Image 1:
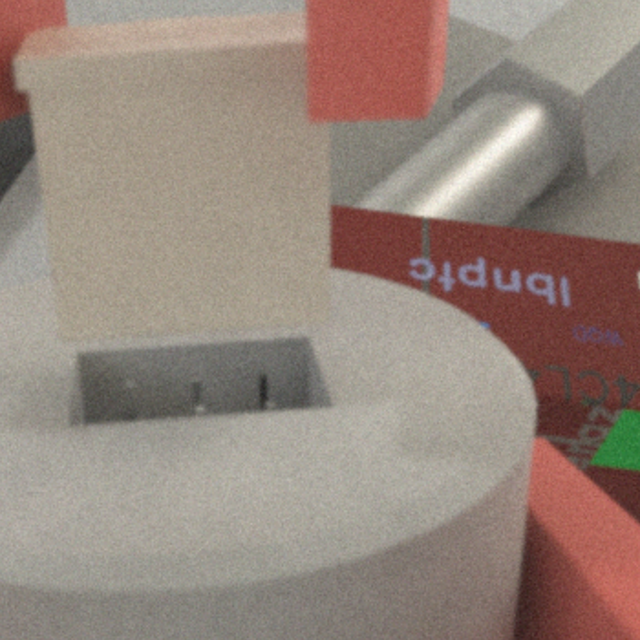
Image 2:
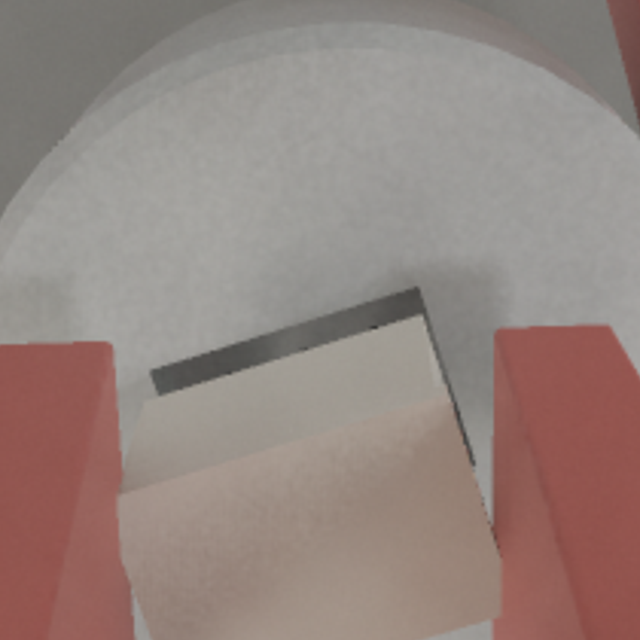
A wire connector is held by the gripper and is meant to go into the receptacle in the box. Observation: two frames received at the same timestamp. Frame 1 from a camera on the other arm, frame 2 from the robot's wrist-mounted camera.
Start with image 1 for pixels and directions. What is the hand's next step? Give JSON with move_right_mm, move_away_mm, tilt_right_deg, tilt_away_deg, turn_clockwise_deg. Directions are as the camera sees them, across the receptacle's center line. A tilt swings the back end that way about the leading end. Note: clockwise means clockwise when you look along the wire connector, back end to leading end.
{"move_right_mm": 0.1, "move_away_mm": 0.0, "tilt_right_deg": 0, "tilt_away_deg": 0, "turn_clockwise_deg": 0}
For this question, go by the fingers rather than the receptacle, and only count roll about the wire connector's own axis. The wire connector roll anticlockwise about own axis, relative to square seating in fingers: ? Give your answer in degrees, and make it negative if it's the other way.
16
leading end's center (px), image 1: (191, 301)
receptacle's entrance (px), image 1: (196, 378)
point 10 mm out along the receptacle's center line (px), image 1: (190, 267)
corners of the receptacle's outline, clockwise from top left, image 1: (76, 352), (308, 336), (334, 407), (68, 426)
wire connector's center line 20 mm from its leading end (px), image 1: (175, 48)
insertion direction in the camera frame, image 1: [0.05, 0.87, 0.49]
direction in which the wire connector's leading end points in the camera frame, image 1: [0.05, 0.87, 0.49]
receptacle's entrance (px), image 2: (313, 418)
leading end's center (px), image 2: (313, 447)
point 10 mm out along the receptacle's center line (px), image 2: (311, 461)
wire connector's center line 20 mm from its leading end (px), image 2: (310, 550)
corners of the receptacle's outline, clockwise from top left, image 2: (148, 370), (418, 285), (476, 466), (213, 545)
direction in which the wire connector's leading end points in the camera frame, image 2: [0.02, -0.28, 0.96]
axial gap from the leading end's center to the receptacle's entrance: 7.0 mm
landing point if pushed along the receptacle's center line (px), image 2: (314, 418)
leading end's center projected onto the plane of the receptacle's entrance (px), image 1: (195, 378)
